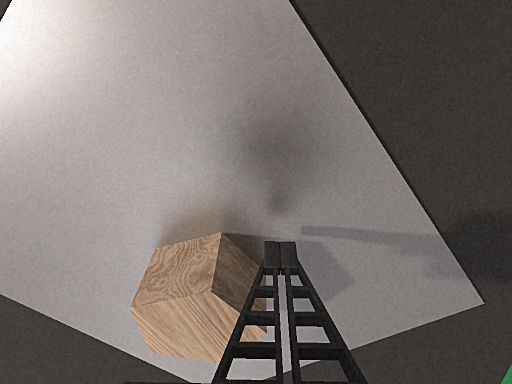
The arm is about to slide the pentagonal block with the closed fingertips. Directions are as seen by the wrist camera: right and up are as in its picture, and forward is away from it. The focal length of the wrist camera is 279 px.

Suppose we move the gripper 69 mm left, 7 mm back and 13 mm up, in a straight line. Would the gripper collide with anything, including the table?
No.

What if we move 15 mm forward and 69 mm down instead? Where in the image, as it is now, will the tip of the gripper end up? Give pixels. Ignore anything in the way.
(277, 352)

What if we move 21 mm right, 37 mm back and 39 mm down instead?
(335, 353)

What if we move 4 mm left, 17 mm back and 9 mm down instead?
(274, 269)
